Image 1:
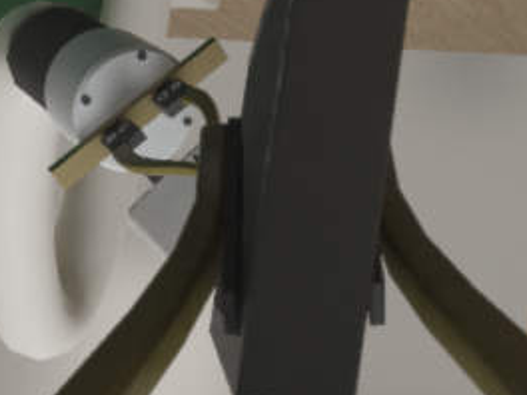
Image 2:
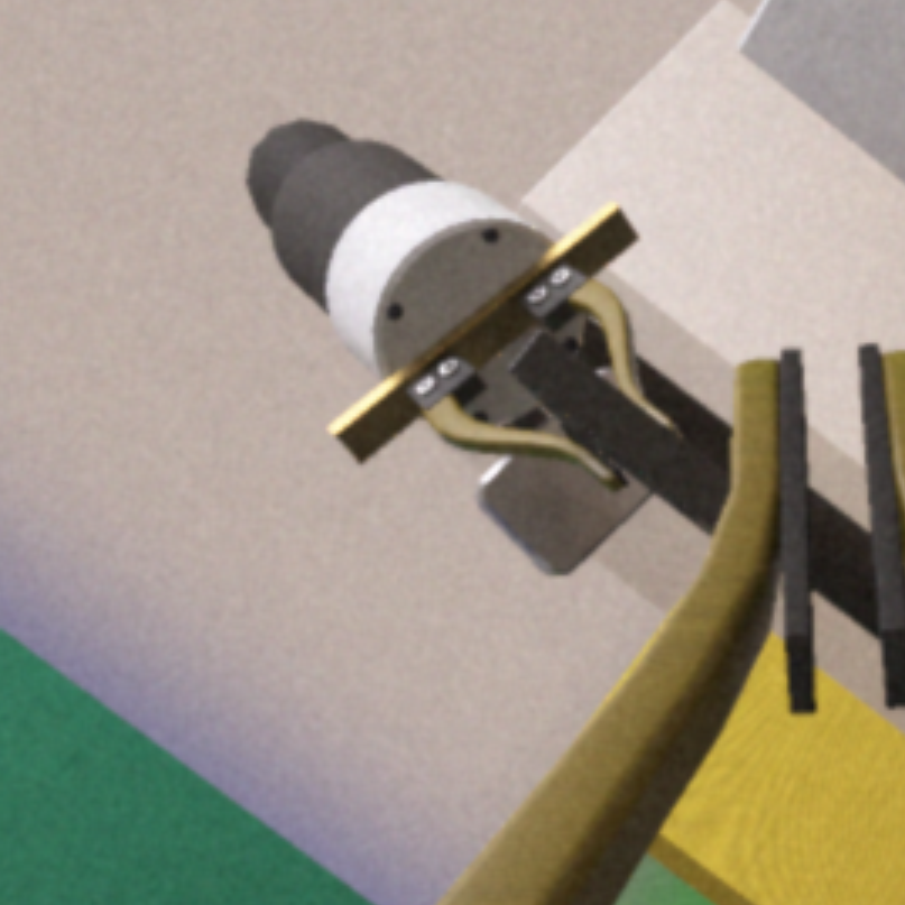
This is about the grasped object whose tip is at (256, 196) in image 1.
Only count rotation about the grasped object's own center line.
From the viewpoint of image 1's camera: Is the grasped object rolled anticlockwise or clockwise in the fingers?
clockwise
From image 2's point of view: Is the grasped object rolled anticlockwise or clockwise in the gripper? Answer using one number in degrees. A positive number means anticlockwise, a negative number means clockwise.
11
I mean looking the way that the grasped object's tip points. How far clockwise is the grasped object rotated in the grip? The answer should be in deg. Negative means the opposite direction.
11
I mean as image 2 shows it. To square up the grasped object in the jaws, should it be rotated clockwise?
yes
